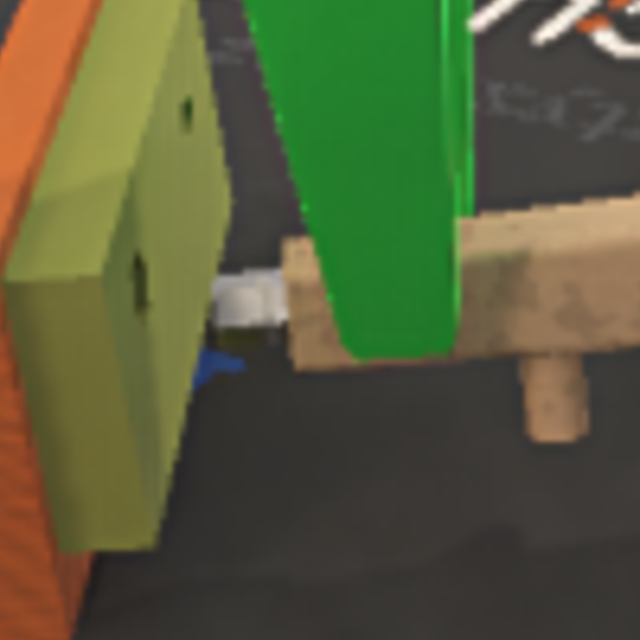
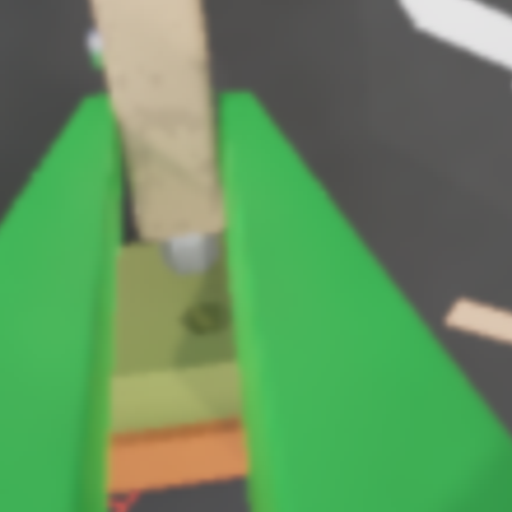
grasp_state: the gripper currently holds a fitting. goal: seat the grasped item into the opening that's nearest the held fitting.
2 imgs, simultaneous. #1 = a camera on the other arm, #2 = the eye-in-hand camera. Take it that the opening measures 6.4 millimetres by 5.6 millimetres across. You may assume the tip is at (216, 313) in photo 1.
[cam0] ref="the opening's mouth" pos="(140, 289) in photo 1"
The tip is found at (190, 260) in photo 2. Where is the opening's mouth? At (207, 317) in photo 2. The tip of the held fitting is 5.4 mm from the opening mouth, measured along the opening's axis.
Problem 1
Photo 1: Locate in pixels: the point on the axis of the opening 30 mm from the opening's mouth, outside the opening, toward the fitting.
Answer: (525, 258)
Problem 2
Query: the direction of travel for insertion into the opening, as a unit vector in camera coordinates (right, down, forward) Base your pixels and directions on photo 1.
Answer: [-0.98, 0.09, 0.16]
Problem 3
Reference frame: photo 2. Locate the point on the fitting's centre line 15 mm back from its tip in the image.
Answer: (170, 138)
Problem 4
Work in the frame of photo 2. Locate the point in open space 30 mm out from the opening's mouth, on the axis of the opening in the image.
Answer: (195, 62)
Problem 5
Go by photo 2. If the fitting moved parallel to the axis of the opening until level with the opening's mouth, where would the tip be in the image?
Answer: (193, 301)
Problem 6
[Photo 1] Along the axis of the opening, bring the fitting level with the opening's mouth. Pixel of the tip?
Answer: (149, 318)
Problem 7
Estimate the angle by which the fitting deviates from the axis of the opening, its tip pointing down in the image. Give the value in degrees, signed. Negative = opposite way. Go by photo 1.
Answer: 1.3
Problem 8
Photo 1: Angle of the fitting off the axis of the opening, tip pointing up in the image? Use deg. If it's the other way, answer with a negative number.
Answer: -1.3
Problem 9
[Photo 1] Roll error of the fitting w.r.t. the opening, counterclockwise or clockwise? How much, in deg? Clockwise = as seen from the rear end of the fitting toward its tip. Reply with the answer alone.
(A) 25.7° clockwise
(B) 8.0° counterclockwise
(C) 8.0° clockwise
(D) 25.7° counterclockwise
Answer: C
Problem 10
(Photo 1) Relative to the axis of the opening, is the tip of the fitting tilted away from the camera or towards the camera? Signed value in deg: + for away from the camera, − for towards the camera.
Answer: -5.0
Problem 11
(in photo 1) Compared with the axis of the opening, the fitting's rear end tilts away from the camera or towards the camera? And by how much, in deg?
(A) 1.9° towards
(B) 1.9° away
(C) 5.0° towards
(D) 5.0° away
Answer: D
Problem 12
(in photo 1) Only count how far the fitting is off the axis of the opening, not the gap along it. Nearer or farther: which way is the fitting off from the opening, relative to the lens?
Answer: Farther
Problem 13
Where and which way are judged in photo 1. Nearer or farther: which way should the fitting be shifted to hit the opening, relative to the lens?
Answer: Nearer
